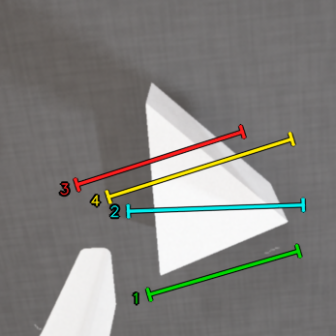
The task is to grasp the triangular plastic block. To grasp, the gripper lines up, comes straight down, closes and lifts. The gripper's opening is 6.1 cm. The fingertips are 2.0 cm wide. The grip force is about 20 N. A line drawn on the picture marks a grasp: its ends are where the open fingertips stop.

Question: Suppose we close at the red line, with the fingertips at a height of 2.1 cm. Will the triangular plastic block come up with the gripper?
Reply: Yes
